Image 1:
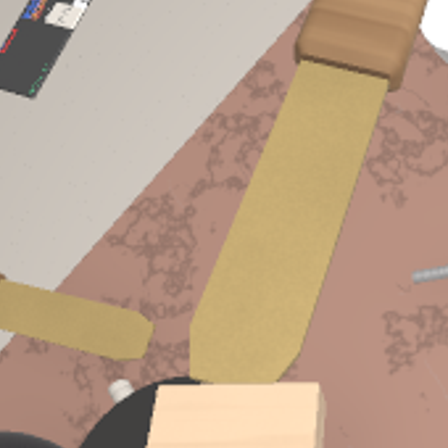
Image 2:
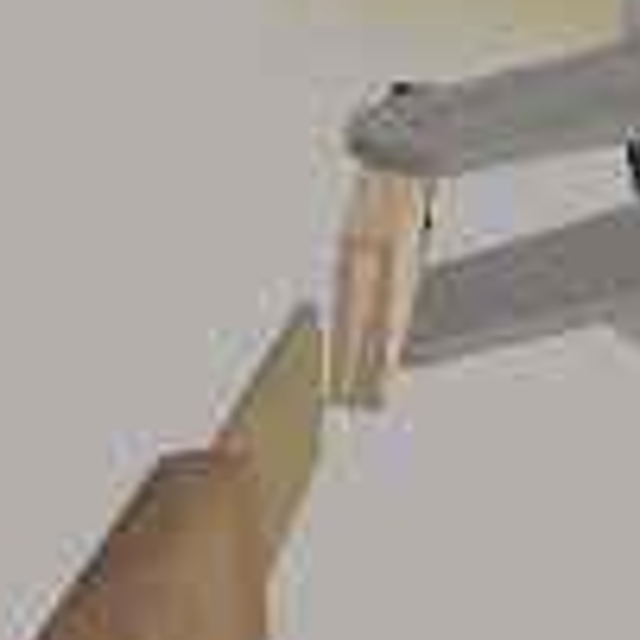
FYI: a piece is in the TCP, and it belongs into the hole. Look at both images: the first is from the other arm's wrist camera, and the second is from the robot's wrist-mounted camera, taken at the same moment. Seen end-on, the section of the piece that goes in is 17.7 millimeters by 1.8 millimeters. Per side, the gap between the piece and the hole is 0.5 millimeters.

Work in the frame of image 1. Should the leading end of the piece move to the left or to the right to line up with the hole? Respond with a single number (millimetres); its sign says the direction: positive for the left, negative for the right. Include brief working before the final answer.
Tip at (227, 387), hole at (244, 392)
Gap along the axis ≈ 3.0 mm
Pushed straight in, it lands at (225, 405)
Its miss has a component of 17.2 px to the left
Scale that way ≈ 6.9 px/mm
Offset = 17.2 / 6.9 = 2.5 mm
Answer: -2.5
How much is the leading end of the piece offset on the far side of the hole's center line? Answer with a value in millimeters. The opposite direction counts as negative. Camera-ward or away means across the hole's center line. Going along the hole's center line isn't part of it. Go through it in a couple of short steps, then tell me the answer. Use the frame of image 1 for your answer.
Image 1: tip at (227, 387), hole at (244, 392)
Image 2: tip at (319, 361), hole at (362, 324)
Let g be the gap along the axis, d the offset away from image 1's camera, and s the offset to the right in image 1
s ≈ -2.5 mm
In image 1 it looks 0.6 mm out along the axis: 0.91 g - 0.41 d = 0.6
In image 2 it looks -3.6 mm across the axis (right is positive): -0.89 d - 0.46 s = -3.6
Solving: g = 3.1 mm, d = 5.3 mm
Answer: 5.3
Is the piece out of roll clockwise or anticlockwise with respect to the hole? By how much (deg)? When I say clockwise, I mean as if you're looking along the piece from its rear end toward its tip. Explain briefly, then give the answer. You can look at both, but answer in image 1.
Across its tip, its midline runs from (190, 378) to (264, 396)
Matched to the hole, that would run from (191, 380) to (264, 394)
So it's rolled about 8° anticlockwise
Answer: anticlockwise, 8°
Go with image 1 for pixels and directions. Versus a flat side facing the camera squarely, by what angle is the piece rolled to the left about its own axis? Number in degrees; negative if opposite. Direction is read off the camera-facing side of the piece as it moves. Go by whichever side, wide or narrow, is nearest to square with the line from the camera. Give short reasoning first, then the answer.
Across its tip, its midline runs from (190, 378) to (264, 396)
Square to the camera, that would run from (190, 374) to (264, 399)
So it's rolled about 14° to the left
Answer: 14
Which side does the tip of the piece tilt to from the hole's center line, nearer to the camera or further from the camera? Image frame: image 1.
further
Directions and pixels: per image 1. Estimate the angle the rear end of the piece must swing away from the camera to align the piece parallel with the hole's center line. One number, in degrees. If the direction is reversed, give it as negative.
4
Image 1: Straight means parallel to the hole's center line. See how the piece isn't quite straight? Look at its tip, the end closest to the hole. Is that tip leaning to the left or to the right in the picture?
Left
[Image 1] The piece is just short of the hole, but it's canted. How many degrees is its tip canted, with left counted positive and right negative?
+12°
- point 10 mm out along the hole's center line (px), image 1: (251, 332)
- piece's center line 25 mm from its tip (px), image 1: (277, 253)
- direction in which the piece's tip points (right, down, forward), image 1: [-0.21, 0.84, -0.50]
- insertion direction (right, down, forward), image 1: [0.00, 0.85, -0.53]
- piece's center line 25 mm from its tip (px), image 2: (288, 421)
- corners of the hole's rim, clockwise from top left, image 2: (356, 249), (380, 252), (368, 396), (345, 393)
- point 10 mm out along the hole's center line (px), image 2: (350, 363)
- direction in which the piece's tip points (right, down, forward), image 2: [0.03, -0.24, 0.97]
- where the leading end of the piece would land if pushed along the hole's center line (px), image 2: (322, 349)
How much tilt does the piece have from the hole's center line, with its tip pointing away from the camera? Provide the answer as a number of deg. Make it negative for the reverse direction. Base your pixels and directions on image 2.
12
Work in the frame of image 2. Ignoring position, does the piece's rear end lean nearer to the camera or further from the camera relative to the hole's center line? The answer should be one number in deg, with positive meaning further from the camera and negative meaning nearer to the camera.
-12
